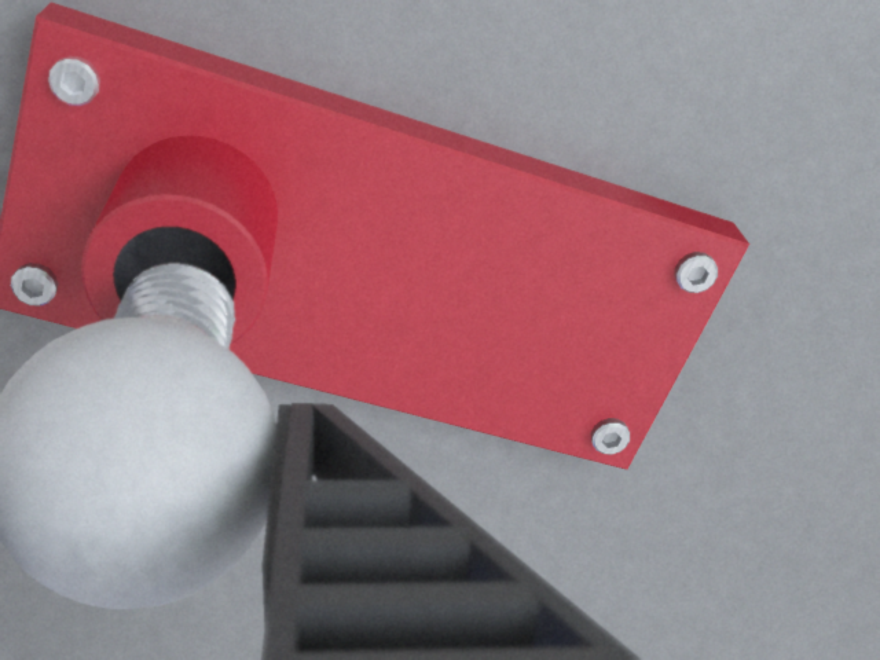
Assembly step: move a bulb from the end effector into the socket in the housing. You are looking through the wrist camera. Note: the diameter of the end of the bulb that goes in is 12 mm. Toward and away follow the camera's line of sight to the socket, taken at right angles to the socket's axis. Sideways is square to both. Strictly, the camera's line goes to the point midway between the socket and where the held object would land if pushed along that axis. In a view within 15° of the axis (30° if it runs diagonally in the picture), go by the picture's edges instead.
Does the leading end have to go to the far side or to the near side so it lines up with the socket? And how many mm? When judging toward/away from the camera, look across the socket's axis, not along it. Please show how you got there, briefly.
Leading end at (179,310), socket at (175,281)
Gap along the axis ≈ 2.4 mm
Pushed straight in, it lands at (182,299)
Its miss has a component of 15.5 px to the far side
Scale that way ≈ 8.07 px/mm
Offset = 15.5 / 8.07 = 1.9 mm
So: near side, 1.9 mm

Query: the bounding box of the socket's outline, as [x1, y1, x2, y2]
[113, 226, 235, 333]

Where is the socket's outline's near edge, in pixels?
(190,229)

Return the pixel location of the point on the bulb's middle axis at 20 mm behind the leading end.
(148,416)

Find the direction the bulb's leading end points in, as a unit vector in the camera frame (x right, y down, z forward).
[-0.07, -0.50, 0.86]

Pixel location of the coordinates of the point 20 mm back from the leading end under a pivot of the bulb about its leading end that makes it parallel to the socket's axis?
(147,416)

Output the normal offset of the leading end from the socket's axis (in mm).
2.3 mm
